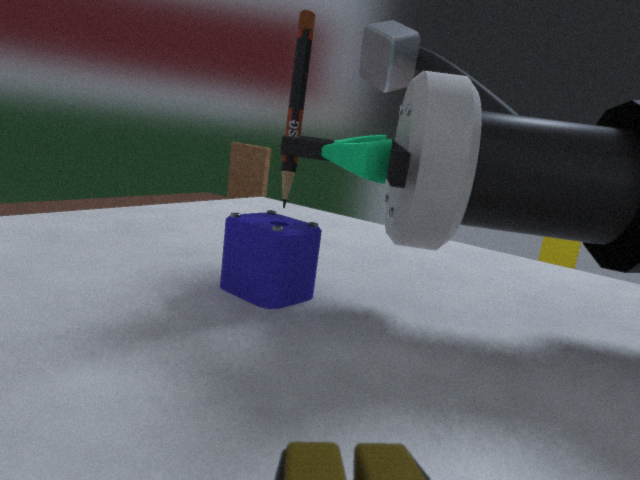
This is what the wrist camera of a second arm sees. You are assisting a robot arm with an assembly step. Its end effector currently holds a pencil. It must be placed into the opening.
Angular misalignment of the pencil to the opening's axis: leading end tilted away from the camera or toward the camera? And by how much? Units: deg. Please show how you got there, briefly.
If it were straight, the pencil would be seen about 80° from end-on
It's seen about 90° from end-on
Its tail end leans 90 - 80 = 10° away from the camera, so its leading end points toward the camera
=> toward, 10°

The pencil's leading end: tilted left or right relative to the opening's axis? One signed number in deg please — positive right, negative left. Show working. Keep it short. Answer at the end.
Leading end at (283, 208)
50 mm back along its center line: (297, 100)
If it were straight, that would be at (296, 97)
The difference has a component of 1.2 px right
At about 2.22 px/mm, that's 1.2 / 2.22 = 0.5 mm
Its tail end leans asin(0.5 / 50) = 1° that way, so its leading end points left
=> -1

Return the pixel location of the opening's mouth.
(279, 223)

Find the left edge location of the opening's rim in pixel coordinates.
(269, 222)

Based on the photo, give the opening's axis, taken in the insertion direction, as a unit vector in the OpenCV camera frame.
[-0.13, 0.97, 0.22]

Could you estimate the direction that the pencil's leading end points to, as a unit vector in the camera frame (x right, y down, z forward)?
[-0.13, 0.99, 0.06]

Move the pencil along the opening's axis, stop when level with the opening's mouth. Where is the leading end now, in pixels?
(282, 221)
